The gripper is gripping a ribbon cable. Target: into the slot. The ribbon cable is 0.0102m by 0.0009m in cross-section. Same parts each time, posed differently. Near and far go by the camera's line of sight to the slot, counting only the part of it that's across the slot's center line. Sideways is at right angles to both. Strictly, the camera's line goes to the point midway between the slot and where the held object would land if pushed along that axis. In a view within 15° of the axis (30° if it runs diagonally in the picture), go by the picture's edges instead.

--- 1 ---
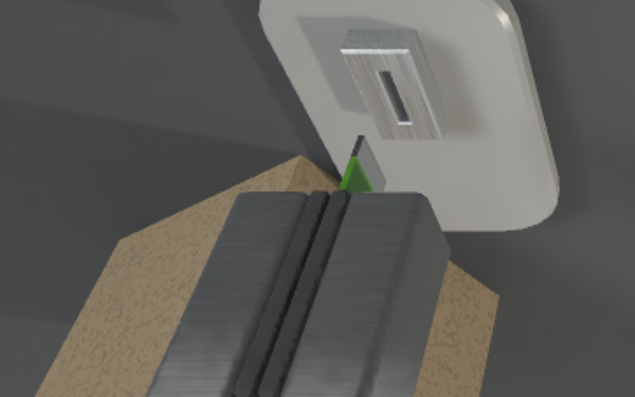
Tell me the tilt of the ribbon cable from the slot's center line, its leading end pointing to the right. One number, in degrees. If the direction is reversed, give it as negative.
0
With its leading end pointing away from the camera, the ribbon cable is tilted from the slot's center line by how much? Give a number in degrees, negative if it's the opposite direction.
0
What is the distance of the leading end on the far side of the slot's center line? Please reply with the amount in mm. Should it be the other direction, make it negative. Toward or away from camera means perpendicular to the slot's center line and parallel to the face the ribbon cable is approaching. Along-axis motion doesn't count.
0.0
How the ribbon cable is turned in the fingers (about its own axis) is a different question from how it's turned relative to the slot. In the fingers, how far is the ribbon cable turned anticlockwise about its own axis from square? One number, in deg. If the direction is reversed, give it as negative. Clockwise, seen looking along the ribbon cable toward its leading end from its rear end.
0
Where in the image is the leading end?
[372, 159]
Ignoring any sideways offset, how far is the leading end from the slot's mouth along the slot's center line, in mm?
12.6 mm

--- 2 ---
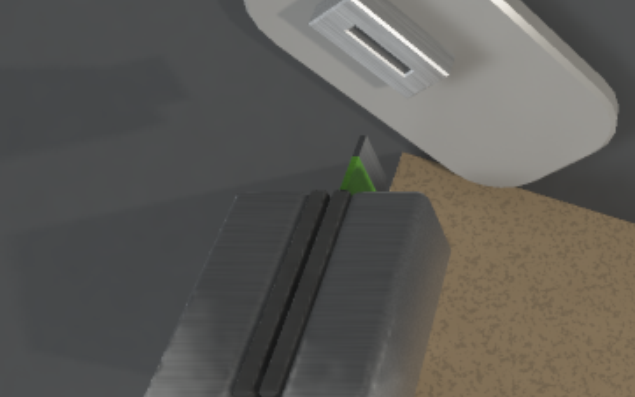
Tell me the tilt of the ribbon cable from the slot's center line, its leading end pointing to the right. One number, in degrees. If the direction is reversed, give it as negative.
0
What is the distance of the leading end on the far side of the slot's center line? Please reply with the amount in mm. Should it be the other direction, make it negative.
+0.1
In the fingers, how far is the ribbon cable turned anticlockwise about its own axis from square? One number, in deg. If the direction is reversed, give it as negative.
0
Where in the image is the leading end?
[374, 159]
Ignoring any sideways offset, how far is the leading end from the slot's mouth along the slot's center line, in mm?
20.7 mm

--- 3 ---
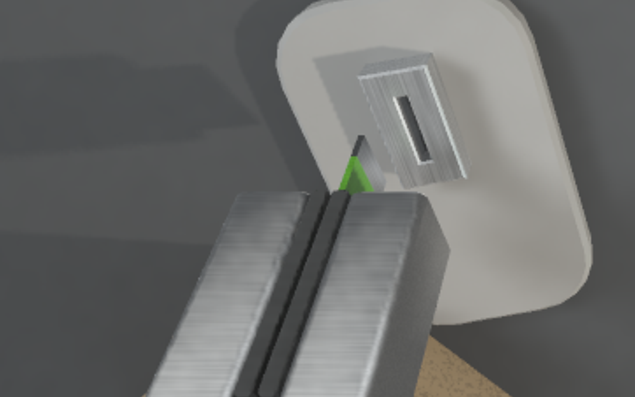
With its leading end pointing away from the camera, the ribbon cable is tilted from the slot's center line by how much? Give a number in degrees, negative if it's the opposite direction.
-20
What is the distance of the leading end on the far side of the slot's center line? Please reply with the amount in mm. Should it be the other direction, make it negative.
+4.2
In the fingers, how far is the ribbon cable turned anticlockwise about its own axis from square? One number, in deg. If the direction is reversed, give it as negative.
0
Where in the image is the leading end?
[372, 159]
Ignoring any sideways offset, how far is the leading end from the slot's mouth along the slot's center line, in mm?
5.3 mm

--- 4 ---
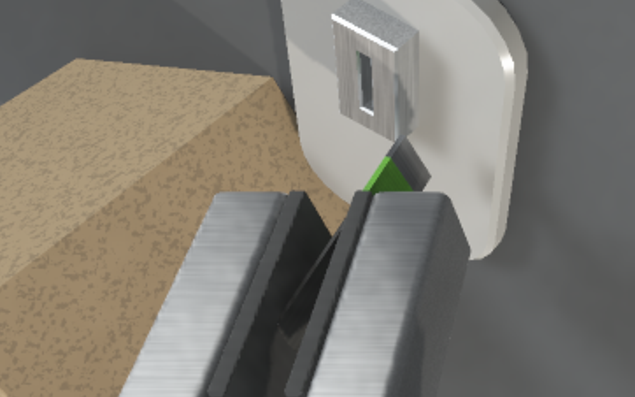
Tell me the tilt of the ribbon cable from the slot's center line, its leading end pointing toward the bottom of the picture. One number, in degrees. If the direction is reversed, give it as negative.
-11
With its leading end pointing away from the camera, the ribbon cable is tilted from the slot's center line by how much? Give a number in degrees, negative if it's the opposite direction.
-8
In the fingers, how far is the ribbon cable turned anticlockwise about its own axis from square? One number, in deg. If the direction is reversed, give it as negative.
+4
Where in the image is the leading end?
[416, 155]
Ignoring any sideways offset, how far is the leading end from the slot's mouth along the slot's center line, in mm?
1.3 mm

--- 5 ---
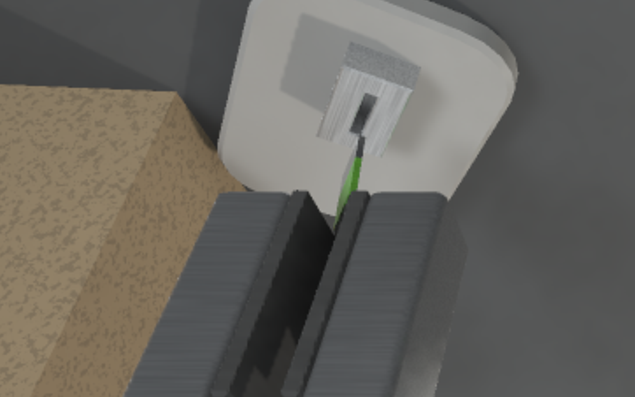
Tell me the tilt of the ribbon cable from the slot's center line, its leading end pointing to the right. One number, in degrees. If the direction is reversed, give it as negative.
-6
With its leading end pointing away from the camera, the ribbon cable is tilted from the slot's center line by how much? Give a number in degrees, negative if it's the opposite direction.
+6
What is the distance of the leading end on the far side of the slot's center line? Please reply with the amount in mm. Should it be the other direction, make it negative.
-1.4
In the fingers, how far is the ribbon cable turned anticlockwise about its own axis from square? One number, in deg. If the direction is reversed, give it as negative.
-32
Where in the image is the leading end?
[353, 156]
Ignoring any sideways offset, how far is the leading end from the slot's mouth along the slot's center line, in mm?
8.5 mm

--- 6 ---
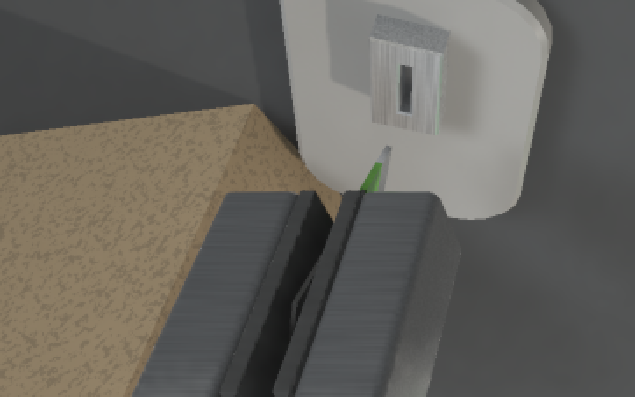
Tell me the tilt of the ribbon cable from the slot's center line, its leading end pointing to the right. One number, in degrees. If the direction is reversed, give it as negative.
+8
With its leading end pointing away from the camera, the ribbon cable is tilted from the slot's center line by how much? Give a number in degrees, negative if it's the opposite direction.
+13
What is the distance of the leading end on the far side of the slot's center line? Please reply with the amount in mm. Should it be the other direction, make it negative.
+5.9
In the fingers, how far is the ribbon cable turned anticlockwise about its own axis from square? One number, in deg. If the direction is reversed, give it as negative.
-22
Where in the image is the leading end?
[384, 171]
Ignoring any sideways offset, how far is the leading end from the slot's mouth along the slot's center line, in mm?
11.1 mm

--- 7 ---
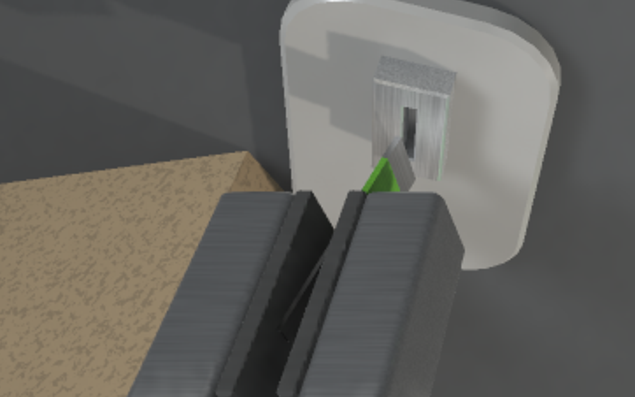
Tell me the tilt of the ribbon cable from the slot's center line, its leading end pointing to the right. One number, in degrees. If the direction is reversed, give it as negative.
+11
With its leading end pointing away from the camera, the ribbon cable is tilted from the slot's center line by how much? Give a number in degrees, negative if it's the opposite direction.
-9
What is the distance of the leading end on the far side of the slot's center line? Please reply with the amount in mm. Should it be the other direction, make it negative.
+2.5
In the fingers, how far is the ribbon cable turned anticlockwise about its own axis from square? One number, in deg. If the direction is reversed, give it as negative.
-6
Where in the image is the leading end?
[405, 157]
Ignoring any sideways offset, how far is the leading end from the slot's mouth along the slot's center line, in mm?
2.2 mm

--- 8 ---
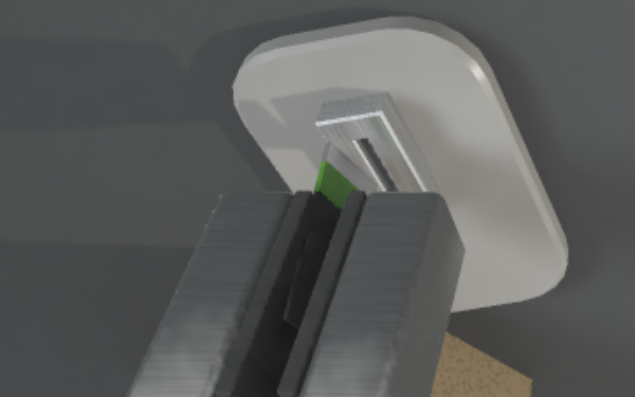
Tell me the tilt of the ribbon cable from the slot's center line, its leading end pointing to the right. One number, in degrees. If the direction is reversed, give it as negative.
-5
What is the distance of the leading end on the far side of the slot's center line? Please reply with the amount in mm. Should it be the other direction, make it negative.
-1.6
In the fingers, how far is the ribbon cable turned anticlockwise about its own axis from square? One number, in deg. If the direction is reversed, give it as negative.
+22
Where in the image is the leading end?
[352, 164]
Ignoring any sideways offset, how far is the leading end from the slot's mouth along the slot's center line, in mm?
2.5 mm
